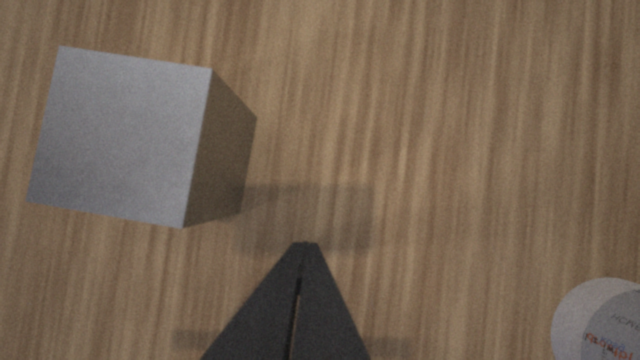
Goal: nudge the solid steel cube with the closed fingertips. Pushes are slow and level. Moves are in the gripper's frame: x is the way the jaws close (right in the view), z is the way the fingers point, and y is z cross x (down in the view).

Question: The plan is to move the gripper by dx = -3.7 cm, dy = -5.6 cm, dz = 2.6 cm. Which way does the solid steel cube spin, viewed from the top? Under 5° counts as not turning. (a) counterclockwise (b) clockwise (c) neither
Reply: a

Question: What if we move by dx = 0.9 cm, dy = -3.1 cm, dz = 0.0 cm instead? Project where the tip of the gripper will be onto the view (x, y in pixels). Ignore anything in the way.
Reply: (324, 194)

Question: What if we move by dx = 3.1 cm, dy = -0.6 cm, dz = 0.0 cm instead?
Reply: (367, 241)
